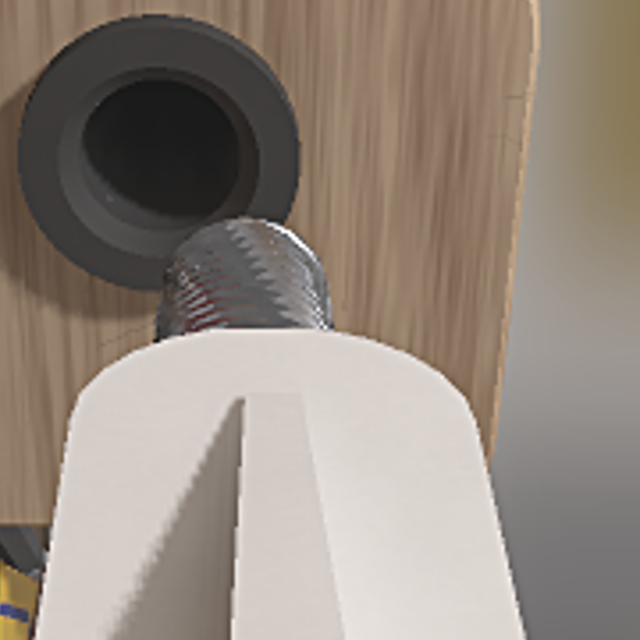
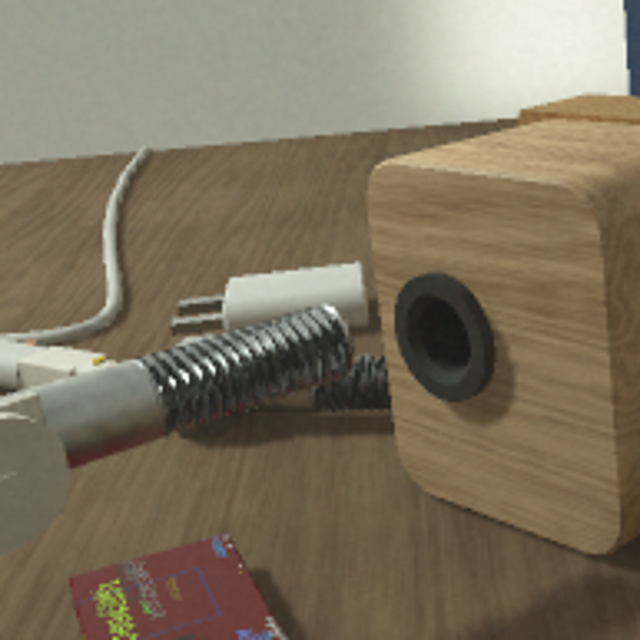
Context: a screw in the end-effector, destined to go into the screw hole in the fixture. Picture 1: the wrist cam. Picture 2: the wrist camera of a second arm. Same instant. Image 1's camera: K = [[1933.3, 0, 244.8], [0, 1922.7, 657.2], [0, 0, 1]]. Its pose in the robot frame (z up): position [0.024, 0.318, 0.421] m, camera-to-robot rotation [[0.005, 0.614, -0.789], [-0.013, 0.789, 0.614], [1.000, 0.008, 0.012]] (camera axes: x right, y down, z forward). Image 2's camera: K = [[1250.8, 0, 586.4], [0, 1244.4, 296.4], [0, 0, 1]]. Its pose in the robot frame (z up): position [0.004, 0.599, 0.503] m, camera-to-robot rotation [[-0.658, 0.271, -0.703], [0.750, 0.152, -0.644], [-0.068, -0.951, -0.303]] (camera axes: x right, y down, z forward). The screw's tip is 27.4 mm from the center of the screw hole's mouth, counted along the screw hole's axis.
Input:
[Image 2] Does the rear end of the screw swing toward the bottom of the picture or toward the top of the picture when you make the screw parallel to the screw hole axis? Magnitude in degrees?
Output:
Down, 3 degrees

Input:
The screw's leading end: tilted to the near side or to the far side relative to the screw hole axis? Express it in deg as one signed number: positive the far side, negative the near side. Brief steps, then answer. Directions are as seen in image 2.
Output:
If it were straight, the screw would be seen about 57° from end-on
It's seen about 64° from end-on
Its rear end leans 64 - 57 = 7° to the far side, so its leading end points to the near side
Answer: -7

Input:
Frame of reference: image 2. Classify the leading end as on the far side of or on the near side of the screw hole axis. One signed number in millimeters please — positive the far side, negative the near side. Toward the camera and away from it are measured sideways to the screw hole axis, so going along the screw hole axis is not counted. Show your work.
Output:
Image 2: leading end at (335, 340), screw hole at (437, 339)
Image 1: leading end at (243, 297), screw hole at (159, 165)
Let g be the gap along the axis, d the offset away from image 2's camera, and s the offset downward in image 2
s ≈ -7.6 mm
In image 2 it looks 19.0 mm out along the axis: 0.79 g + 0.61 d + 0.01 s = 19.0
In image 1 it looks 11.1 mm out along the axis: 0.4 g - 0.81 d + 0.43 s = 11.1
Solving: g = 27.4 mm, d = -4.2 mm
Answer: -4.2
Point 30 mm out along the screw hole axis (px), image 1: (149, 300)
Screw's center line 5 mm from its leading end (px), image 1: (243, 316)
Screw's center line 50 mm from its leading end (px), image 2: (88, 417)
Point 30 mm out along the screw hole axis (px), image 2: (327, 383)
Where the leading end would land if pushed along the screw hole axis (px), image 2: (436, 303)
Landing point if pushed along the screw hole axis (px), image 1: (242, 174)
